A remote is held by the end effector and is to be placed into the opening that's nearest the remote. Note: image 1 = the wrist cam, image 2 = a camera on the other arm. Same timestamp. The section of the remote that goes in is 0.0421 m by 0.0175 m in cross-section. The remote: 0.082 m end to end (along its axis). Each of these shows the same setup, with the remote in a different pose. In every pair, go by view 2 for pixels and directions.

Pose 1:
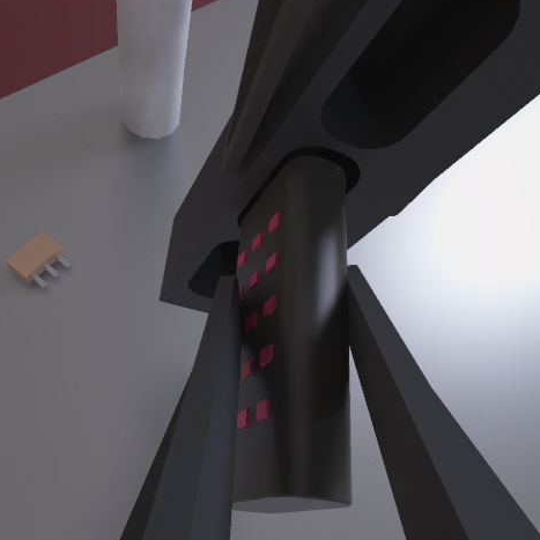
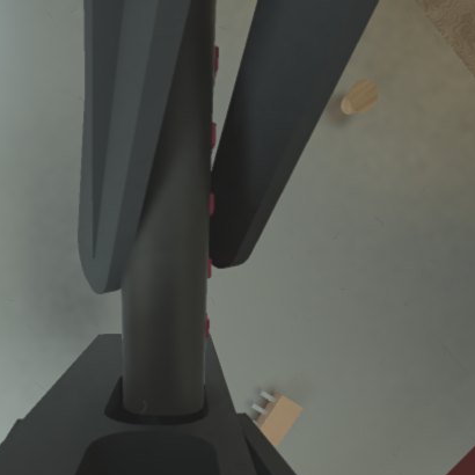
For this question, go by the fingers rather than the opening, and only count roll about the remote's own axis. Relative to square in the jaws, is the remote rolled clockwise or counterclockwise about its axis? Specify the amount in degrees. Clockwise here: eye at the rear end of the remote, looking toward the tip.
Clockwise, 30 degrees
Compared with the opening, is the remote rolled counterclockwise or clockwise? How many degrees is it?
0 degrees
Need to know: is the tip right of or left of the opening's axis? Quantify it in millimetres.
Right, 1.5 mm
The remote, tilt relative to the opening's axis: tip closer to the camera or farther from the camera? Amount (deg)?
0 degrees

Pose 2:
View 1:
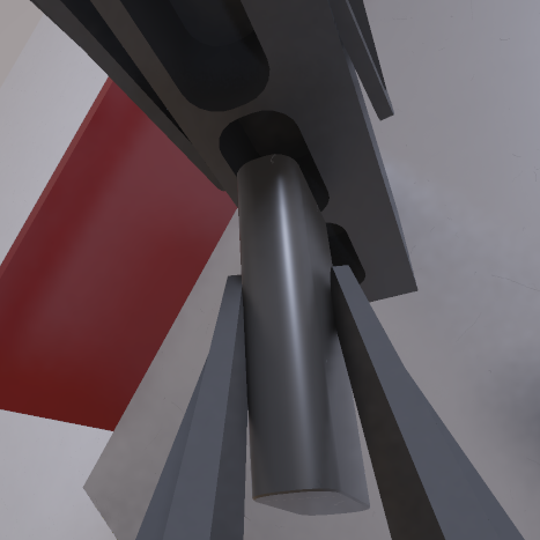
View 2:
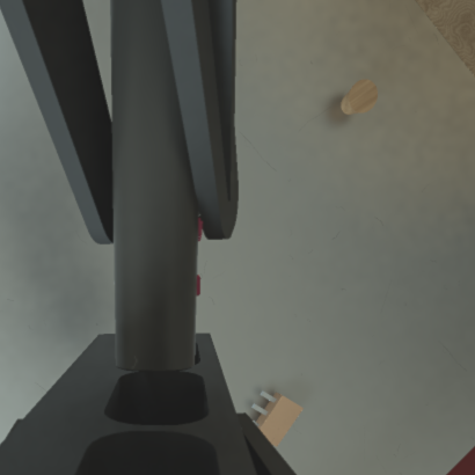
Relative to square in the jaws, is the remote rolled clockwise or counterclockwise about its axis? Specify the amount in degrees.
Counterclockwise, 17 degrees
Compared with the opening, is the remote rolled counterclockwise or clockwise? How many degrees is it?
Clockwise, 2 degrees
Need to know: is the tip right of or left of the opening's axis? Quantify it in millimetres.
0.0 mm
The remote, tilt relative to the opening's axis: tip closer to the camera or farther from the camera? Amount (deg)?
Closer, 2 degrees

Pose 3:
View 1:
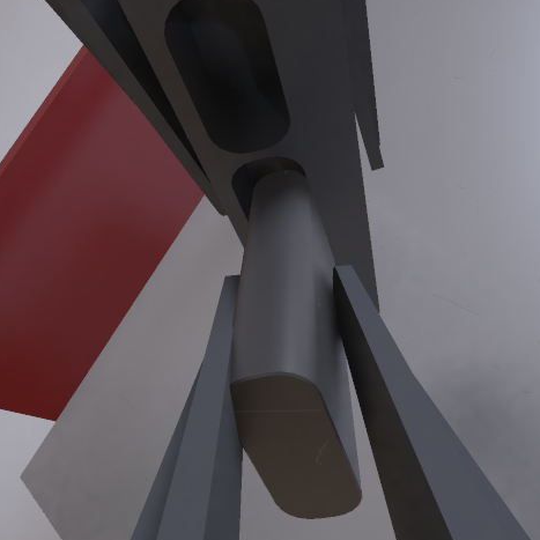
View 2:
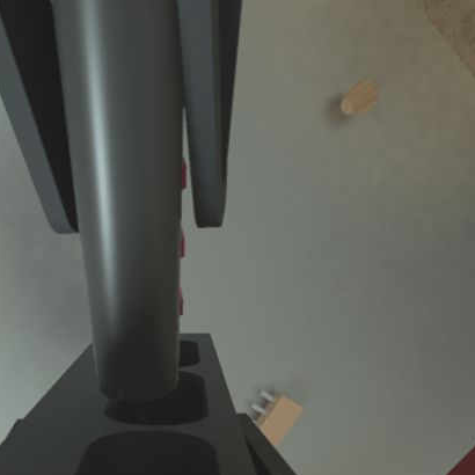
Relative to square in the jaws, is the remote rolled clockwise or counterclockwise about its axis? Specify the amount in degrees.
Counterclockwise, 14 degrees
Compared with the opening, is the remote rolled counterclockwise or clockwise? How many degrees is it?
Counterclockwise, 5 degrees
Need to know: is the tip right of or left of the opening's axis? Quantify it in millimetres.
Left, 5.3 mm
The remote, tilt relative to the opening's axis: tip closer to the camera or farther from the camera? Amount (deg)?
Farther, 24 degrees

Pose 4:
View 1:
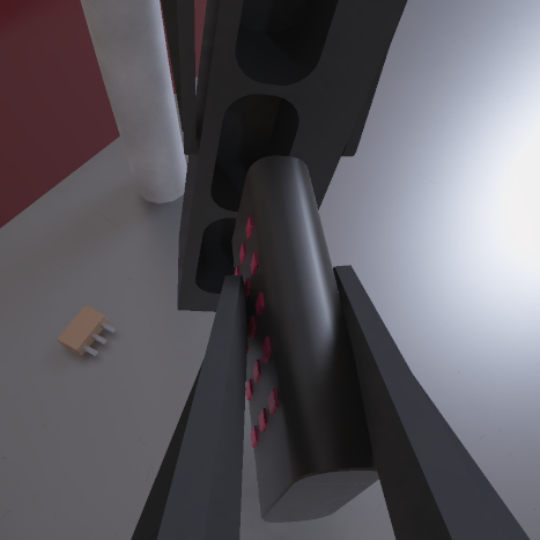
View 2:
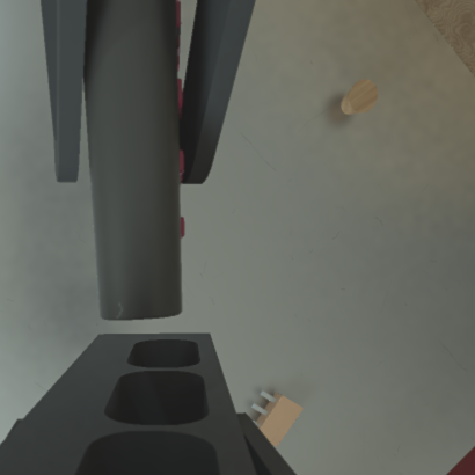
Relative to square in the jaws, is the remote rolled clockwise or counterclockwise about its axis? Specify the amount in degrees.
Clockwise, 16 degrees
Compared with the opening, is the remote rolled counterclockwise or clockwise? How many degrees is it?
Counterclockwise, 1 degree
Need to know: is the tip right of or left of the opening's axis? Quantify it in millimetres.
Left, 3.4 mm
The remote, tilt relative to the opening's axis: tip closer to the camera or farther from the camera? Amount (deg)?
0 degrees

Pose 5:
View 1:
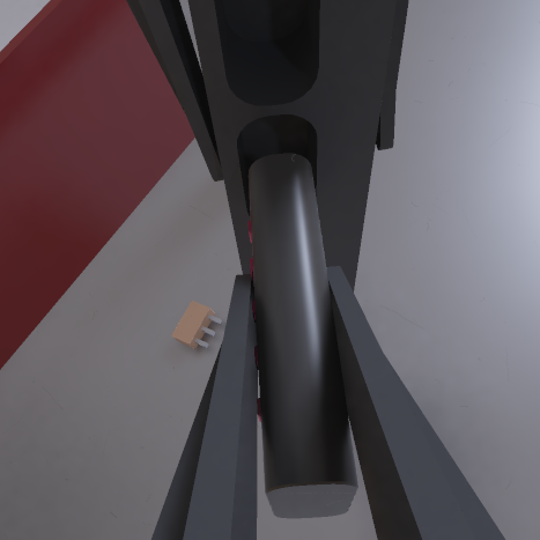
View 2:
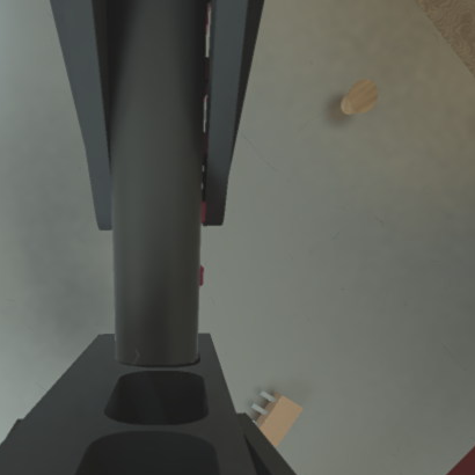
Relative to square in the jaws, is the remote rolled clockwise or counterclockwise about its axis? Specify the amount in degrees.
0 degrees
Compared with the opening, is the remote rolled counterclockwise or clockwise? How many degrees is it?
0 degrees
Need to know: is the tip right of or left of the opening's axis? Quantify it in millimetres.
0.0 mm
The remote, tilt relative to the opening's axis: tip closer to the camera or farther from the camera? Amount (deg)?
0 degrees

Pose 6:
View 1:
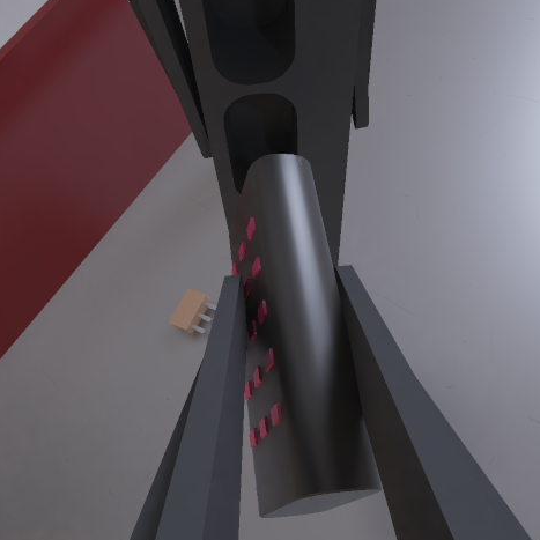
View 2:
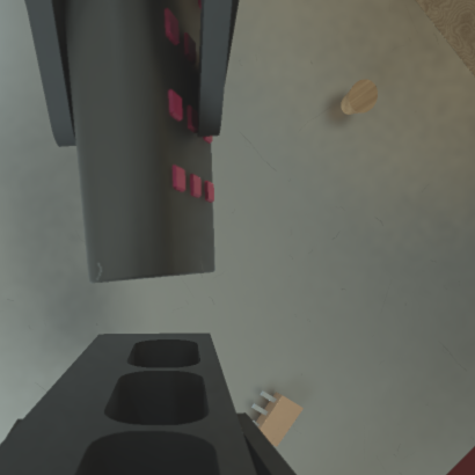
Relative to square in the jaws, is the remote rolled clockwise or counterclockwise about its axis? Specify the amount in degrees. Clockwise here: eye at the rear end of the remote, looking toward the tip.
Clockwise, 18 degrees
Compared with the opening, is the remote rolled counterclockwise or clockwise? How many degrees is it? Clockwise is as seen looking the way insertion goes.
Clockwise, 18 degrees
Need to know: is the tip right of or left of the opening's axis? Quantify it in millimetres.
Left, 0.2 mm
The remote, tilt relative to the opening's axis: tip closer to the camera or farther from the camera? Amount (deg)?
Closer, 4 degrees
